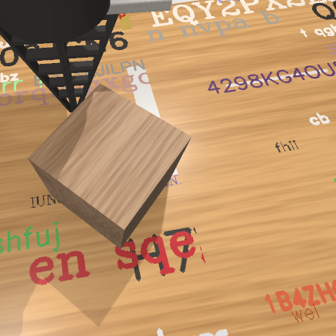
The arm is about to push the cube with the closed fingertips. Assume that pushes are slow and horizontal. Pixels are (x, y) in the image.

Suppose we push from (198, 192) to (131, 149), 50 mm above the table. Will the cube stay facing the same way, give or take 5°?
No
